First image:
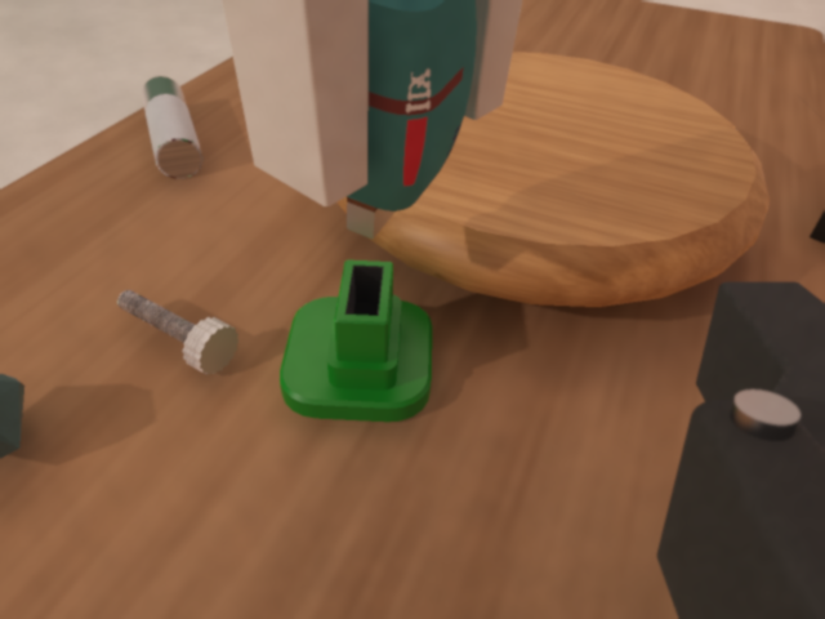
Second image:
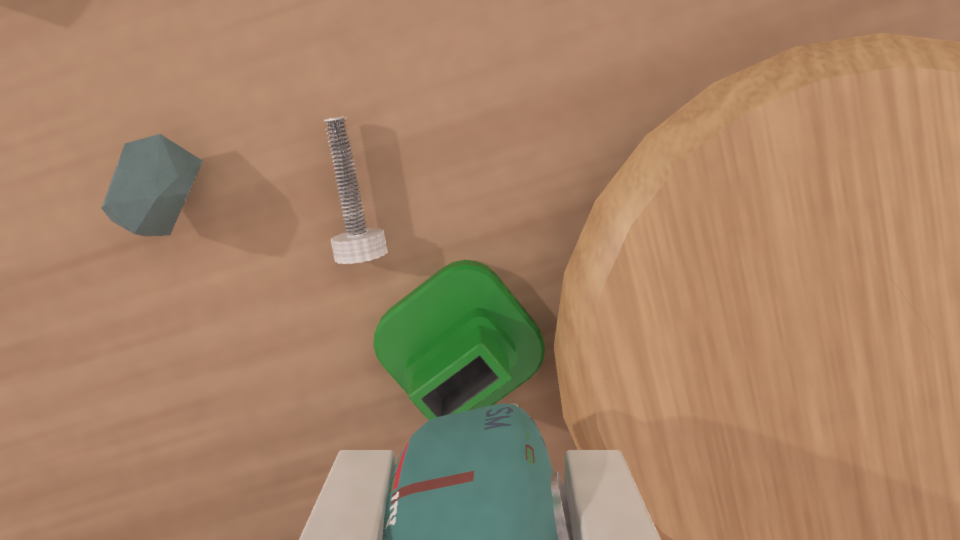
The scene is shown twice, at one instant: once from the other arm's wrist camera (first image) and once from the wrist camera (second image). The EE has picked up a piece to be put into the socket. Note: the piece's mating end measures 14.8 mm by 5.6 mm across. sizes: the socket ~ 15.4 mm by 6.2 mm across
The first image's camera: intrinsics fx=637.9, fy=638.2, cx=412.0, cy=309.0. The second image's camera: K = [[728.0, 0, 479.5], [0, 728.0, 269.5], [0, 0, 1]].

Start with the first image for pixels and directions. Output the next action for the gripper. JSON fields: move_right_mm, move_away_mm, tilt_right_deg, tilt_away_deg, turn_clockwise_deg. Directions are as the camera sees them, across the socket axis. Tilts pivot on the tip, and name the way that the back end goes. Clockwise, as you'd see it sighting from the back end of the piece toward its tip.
{"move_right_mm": -2.7, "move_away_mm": -3.5, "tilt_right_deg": -3, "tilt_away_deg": 6, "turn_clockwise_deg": -23}
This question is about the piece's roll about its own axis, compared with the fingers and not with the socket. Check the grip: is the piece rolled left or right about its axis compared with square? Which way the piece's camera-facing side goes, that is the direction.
right
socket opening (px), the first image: (365, 289)
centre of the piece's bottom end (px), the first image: (377, 213)
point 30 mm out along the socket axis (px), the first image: (362, 159)
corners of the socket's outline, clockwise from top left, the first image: (354, 265), (382, 266), (377, 315), (346, 313)
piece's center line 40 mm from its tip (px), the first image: (391, 4)
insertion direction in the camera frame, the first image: [-0.04, 0.74, 0.67]
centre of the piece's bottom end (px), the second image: (482, 422)
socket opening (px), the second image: (459, 388)
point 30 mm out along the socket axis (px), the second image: (458, 462)
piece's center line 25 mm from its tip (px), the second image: (479, 511)
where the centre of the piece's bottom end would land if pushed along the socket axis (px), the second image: (480, 386)
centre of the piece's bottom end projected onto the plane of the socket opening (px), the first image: (377, 278)
